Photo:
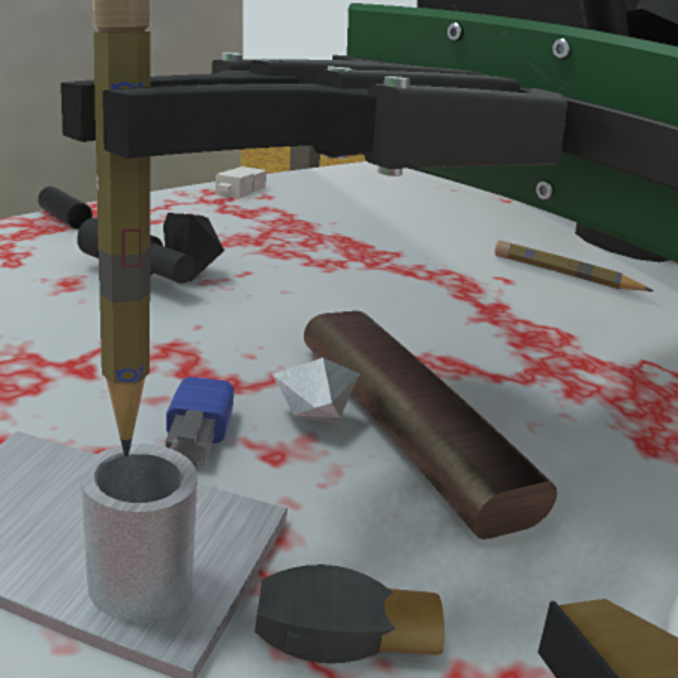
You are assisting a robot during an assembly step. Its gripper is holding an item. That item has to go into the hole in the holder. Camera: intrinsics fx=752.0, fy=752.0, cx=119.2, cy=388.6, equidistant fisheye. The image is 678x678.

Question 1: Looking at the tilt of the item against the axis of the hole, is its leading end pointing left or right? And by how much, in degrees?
Left, 1°

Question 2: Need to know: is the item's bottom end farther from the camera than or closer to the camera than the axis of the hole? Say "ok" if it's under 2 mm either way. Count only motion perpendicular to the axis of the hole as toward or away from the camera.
Farther
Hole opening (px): (138, 475)
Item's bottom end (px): (126, 455)
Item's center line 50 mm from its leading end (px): (124, 225)
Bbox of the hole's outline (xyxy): [96, 452, 181, 501]
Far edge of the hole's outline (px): (138, 452)
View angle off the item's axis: 56°
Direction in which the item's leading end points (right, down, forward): [0.01, 0.87, 0.49]
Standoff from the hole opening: 0 mm
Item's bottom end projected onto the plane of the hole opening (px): (126, 456)
